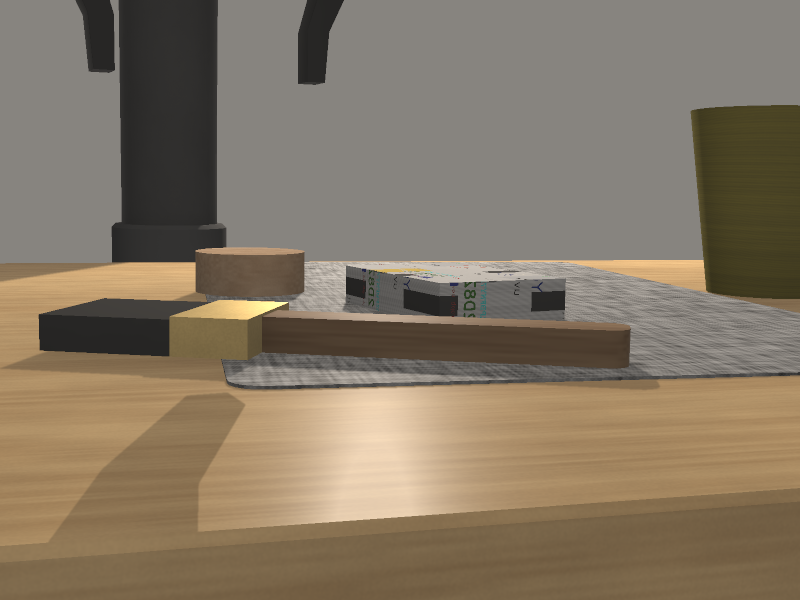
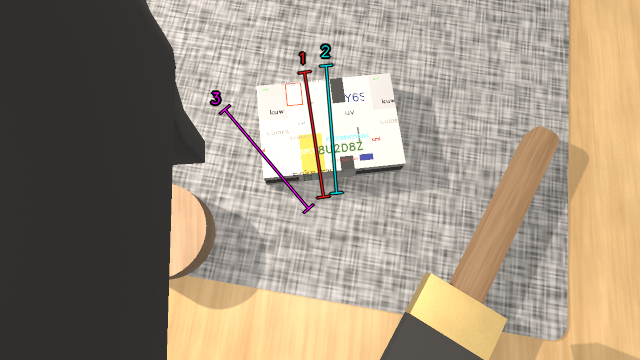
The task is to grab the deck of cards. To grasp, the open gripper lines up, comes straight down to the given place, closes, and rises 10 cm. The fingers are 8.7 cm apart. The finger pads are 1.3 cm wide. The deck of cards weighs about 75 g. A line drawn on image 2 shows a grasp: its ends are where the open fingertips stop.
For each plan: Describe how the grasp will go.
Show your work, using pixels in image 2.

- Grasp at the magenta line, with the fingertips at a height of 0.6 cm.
Open fingertips: (224, 109) and (308, 208)
Way in: clear.
The fingers overlap it by 1.2 cm from their tips.
They meet a corner or a slope.
That's too steep for friction to hold.
Answer: It slips out as the fingers close.
